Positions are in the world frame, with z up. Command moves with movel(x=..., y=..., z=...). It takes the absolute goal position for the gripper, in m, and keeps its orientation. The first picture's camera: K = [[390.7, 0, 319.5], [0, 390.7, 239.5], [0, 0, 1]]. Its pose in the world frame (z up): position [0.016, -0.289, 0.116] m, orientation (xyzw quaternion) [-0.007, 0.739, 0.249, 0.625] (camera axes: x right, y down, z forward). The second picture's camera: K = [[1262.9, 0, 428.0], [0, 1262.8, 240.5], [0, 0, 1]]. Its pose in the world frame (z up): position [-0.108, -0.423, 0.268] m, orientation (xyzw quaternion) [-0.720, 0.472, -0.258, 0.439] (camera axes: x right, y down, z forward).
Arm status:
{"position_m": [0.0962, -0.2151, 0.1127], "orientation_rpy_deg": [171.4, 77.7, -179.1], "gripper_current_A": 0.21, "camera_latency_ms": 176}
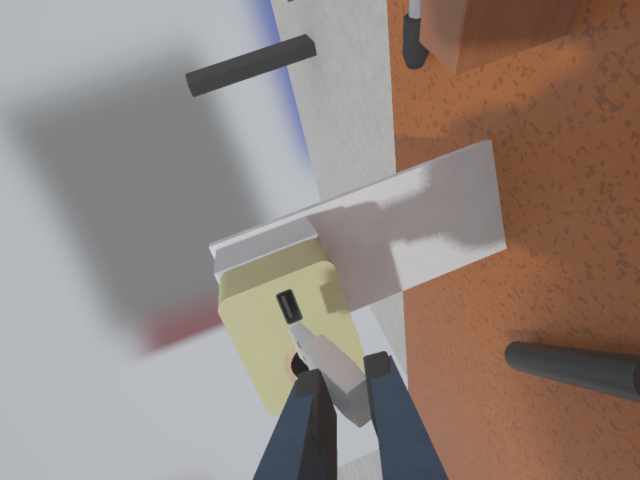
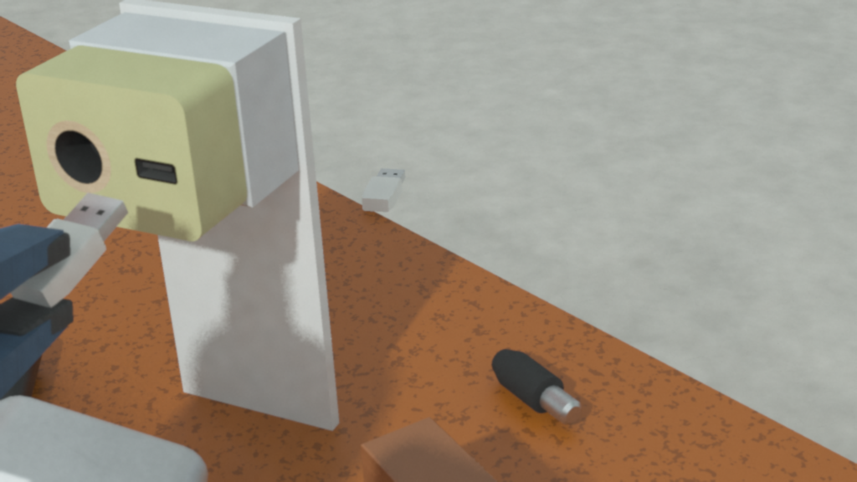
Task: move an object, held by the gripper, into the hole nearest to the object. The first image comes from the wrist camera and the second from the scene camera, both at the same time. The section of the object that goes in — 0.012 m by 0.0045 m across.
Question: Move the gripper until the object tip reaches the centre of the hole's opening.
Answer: movel(x=0.1162, y=-0.2158, z=0.1127)
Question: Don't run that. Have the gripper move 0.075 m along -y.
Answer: movel(x=0.0962, y=-0.2901, z=0.1127)
